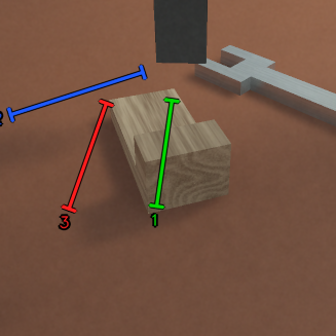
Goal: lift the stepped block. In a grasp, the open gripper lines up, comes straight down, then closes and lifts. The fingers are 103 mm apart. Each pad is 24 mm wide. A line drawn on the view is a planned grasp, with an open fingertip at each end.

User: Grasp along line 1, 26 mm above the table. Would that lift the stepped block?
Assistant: Yes.
